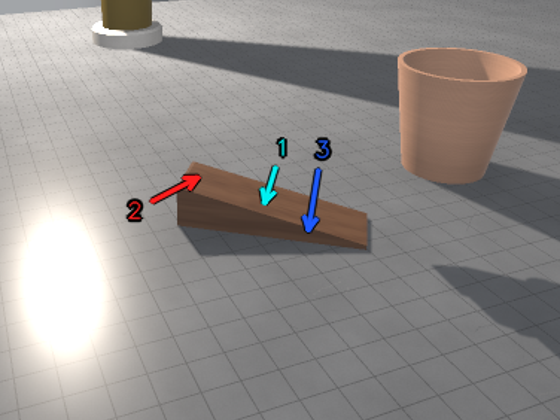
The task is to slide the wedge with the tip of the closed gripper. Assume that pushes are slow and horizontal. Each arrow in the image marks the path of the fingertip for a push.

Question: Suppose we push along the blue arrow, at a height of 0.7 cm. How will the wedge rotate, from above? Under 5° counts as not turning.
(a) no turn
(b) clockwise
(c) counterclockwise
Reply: b

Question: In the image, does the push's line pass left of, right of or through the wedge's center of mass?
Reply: Right of it

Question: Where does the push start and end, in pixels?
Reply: From (318, 170) to (308, 229)
